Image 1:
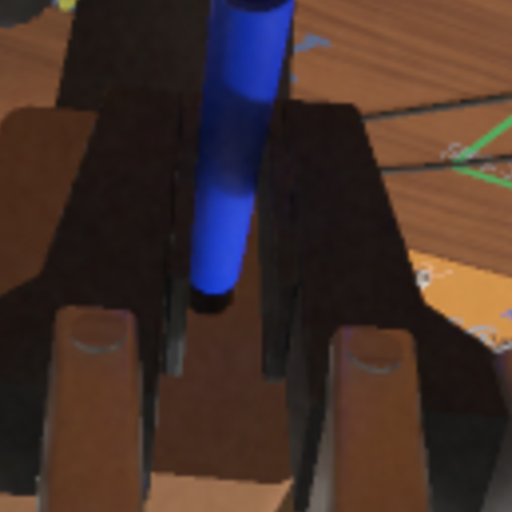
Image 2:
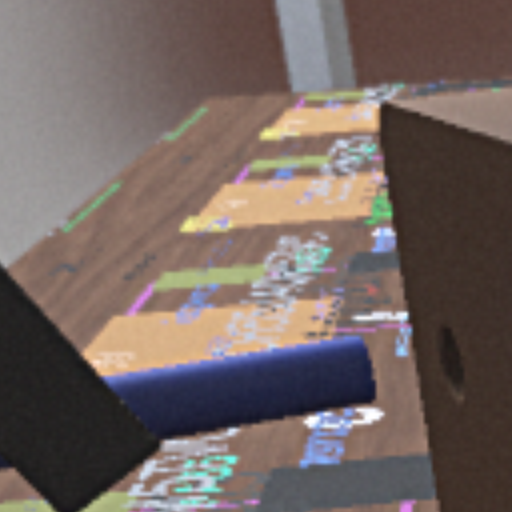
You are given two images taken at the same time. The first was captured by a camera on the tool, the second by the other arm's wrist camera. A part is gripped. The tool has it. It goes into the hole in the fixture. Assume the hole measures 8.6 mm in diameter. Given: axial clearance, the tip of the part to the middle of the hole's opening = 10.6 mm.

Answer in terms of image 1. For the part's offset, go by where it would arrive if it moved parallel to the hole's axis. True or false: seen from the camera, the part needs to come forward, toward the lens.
False
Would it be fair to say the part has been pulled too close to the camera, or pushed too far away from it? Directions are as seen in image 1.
pulled
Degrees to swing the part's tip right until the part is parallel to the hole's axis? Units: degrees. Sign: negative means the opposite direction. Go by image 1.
0
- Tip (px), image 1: (213, 268)
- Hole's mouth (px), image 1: (208, 288)
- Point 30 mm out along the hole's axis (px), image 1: (220, 204)
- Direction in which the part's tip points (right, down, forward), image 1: [-0.06, 0.55, 0.83]
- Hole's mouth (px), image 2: (451, 363)
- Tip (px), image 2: (364, 369)
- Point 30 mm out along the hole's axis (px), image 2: (201, 407)
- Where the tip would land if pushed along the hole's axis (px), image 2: (449, 354)
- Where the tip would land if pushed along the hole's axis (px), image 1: (209, 294)
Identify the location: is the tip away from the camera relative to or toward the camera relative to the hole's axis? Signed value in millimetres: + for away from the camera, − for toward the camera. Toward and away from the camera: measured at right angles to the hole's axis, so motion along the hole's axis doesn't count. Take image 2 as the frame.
0
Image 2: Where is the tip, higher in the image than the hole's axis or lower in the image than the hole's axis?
Higher
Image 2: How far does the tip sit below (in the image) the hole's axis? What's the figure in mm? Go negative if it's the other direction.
-1
